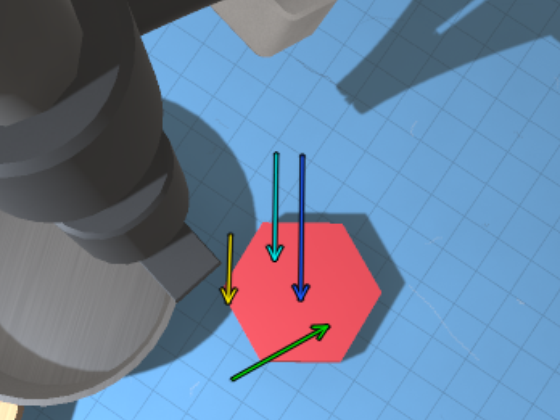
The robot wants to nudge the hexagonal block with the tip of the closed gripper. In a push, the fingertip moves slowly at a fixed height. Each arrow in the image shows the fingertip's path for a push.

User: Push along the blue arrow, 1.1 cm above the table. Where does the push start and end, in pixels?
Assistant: From [302, 155] to [300, 299]

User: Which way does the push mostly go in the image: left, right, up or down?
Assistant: down

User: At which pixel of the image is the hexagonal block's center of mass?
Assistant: [301, 293]

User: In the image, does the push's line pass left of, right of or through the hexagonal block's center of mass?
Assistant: Through it

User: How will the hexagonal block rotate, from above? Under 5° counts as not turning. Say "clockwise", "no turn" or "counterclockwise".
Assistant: no turn
